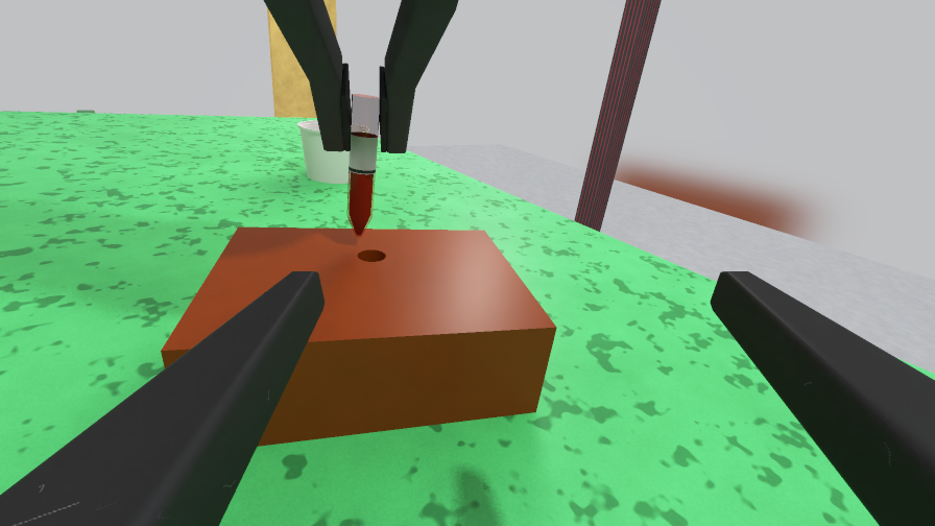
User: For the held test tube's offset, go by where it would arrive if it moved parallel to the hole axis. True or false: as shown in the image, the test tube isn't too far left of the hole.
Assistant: False

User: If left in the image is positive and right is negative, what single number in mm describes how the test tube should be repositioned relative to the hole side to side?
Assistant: -5.4 mm

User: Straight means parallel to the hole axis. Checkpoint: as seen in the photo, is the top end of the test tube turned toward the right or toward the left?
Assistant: right

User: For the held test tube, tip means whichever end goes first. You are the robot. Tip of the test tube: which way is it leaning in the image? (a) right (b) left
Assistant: b

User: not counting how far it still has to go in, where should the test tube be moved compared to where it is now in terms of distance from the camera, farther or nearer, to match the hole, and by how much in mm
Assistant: nearer, 8.5 mm
